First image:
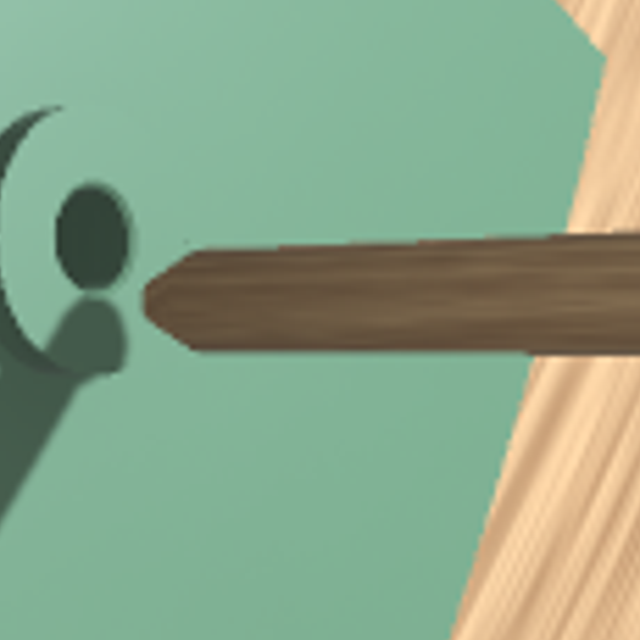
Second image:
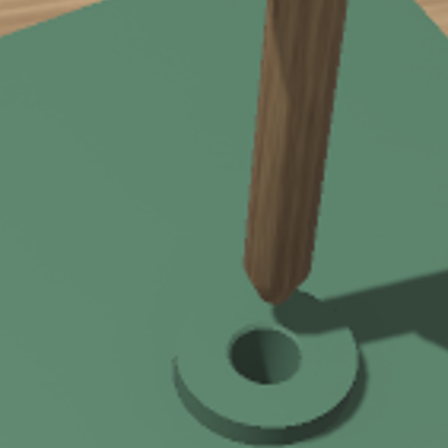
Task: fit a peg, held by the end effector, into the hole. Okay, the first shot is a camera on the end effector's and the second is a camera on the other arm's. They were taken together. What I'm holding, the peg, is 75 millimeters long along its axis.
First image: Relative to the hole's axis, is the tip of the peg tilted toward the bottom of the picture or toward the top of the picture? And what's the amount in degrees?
1 deg up

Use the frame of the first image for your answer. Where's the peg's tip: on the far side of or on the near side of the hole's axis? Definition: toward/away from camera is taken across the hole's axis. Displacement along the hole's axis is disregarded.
Far side

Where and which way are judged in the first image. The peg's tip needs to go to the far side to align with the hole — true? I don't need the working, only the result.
No

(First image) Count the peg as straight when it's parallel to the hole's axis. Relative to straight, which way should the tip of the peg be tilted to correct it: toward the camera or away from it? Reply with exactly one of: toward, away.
away

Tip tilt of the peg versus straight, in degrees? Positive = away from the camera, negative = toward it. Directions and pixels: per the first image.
-3°

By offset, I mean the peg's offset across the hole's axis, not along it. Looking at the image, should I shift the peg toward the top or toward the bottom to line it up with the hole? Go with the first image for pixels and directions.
Shift it toward the top of the image.

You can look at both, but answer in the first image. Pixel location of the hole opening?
(96, 239)

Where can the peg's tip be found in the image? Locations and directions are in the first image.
(156, 301)

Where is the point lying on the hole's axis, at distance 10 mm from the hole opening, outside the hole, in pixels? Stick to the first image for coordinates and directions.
(207, 230)

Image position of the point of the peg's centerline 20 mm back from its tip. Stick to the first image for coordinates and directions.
(409, 297)

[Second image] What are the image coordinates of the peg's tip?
(274, 293)

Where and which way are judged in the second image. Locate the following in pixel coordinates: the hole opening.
(266, 353)

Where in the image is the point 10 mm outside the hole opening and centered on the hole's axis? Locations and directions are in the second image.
(278, 283)

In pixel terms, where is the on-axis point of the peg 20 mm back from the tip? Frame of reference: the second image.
(292, 128)

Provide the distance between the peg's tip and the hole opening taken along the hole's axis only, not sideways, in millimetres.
3

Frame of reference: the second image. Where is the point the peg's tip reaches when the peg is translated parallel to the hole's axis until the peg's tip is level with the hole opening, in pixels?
(270, 317)

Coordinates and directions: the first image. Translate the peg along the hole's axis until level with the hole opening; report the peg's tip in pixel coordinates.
(118, 302)
